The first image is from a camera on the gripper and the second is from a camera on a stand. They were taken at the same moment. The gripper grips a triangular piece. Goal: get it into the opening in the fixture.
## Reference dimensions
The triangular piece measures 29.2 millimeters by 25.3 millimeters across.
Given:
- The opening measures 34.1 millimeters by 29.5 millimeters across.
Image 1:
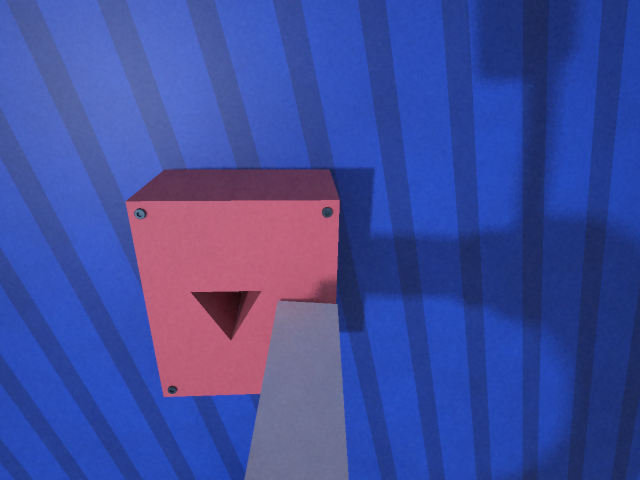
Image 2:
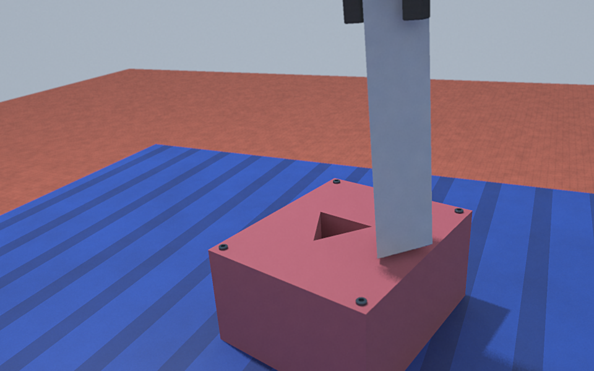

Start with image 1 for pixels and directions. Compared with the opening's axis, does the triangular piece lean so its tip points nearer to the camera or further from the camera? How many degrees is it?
0.6° nearer

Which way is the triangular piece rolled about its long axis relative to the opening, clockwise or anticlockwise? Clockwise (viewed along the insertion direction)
clockwise

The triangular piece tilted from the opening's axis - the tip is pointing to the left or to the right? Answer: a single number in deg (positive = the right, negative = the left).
3.6

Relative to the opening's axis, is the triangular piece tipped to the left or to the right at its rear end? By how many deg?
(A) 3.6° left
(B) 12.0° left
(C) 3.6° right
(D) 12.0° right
A

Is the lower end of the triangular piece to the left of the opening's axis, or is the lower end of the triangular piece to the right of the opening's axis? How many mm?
39.1 mm right
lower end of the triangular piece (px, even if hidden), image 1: [306, 315]
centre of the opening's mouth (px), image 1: [227, 308]
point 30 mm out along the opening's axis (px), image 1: [217, 348]
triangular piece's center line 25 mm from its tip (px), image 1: [304, 348]
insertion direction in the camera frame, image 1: [-0.06, -0.41, 0.91]
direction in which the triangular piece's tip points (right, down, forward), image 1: [0.00, -0.41, 0.91]
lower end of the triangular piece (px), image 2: [396, 245]
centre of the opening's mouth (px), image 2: [335, 225]
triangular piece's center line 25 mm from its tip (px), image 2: [394, 197]
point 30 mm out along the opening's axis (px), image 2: [333, 174]
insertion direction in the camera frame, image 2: [0.05, 0.92, 0.39]
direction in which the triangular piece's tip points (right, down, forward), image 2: [0.11, 0.93, 0.35]
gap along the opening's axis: 2.1 mm
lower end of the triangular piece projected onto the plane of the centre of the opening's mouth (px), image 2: [396, 248]
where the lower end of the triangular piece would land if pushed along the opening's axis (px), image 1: [306, 313]

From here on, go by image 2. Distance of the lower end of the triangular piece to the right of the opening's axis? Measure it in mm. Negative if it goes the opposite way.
31.1
